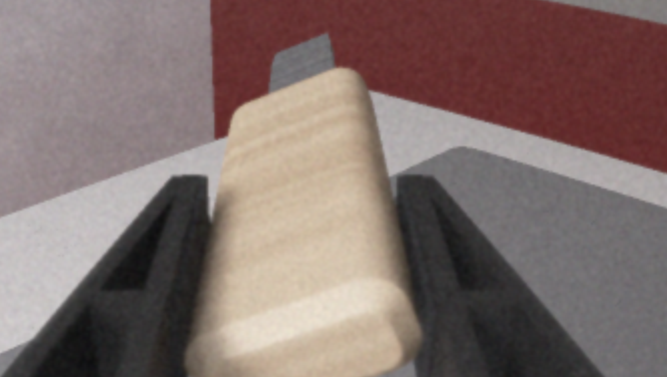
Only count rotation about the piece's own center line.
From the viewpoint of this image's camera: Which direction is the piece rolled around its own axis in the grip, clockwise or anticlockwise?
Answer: anticlockwise
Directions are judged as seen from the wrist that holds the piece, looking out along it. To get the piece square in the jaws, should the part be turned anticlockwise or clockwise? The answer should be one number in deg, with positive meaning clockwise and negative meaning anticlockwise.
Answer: +23
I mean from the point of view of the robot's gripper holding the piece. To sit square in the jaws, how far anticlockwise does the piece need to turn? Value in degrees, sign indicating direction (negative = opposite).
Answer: -23
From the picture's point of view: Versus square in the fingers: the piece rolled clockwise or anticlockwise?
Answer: anticlockwise
